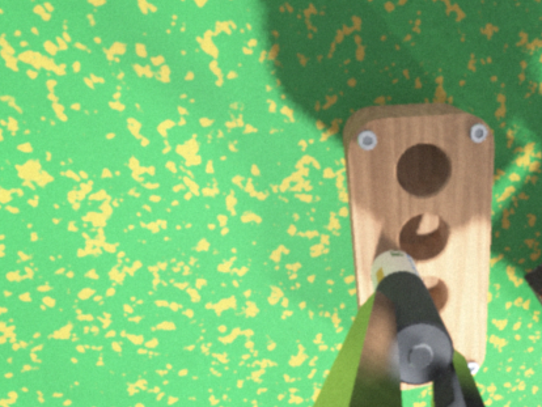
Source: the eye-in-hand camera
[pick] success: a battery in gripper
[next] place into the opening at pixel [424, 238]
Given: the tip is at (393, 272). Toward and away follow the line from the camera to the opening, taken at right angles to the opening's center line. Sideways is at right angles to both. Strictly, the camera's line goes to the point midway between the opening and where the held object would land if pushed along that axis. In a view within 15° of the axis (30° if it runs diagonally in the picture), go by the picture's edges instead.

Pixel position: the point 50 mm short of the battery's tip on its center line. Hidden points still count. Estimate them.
(419, 354)
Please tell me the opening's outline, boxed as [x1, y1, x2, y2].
[399, 214, 449, 261]
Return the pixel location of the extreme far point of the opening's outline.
(433, 259)
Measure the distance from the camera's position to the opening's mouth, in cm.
13.4 cm
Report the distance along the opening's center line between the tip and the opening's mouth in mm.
1.3 mm
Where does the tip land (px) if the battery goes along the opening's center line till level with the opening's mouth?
(392, 270)
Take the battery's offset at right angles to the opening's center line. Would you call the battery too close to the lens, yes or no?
No
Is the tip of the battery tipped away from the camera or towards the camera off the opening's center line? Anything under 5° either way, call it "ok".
away
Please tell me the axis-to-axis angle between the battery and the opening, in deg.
10°
